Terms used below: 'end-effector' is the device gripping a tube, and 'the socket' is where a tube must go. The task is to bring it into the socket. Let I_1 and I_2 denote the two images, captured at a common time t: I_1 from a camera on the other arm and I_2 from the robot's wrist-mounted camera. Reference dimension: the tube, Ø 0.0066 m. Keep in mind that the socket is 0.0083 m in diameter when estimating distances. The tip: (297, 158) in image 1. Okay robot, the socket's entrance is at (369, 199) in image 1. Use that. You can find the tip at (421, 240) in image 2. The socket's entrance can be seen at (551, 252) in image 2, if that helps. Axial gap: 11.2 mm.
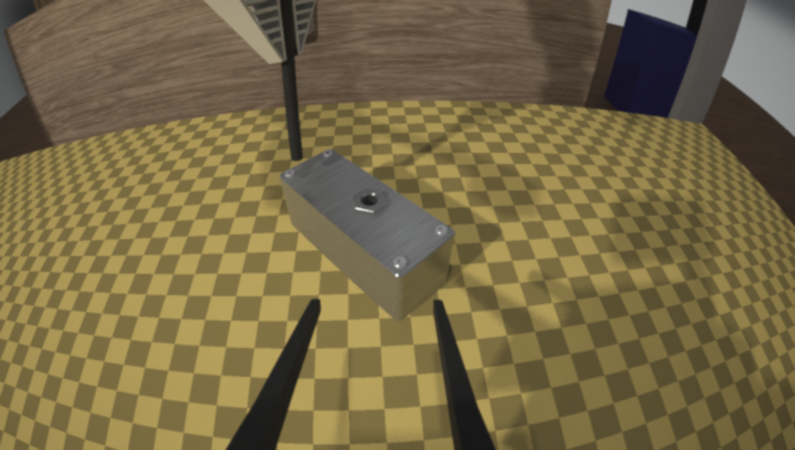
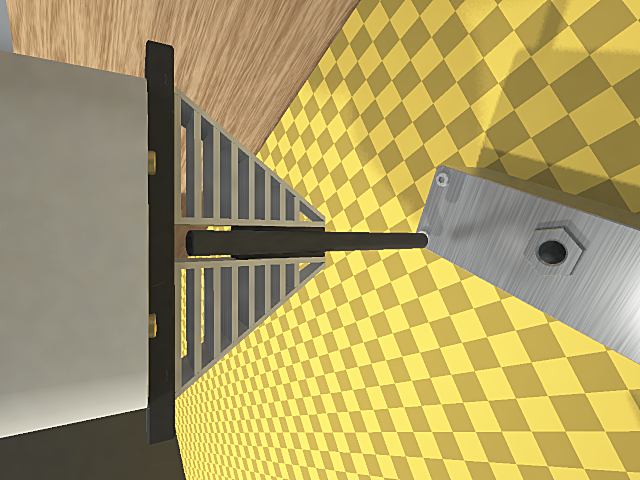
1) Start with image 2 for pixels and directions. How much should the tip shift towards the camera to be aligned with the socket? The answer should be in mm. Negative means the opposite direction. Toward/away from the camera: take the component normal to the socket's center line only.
41.8
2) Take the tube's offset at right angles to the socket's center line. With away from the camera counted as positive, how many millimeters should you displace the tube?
-41.8 mm
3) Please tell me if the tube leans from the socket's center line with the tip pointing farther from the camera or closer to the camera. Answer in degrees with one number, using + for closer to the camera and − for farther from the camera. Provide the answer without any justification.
-2
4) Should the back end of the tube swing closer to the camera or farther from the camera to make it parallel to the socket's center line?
Farther
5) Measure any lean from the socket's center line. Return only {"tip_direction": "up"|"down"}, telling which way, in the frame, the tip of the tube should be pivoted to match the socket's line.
{"tip_direction": "up"}
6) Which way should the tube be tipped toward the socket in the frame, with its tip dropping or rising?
rising
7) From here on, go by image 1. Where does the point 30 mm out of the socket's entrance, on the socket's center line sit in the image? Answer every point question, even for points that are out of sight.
(367, 148)
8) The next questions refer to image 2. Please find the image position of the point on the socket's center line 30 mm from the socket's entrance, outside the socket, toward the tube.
(513, 265)
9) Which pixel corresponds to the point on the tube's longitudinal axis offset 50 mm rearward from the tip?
(332, 241)
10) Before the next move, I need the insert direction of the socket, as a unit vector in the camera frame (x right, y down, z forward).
[0.78, -0.10, 0.62]
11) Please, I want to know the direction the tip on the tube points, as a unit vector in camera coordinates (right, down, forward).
[0.78, -0.01, 0.63]
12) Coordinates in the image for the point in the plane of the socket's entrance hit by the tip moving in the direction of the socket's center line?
(436, 238)
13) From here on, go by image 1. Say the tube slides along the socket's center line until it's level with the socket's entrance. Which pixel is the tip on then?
(300, 174)
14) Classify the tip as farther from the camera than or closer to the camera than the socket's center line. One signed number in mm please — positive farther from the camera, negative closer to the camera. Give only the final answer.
28.3
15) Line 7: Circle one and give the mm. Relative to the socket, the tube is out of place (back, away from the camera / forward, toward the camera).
Back, away from the camera, 28.3 mm
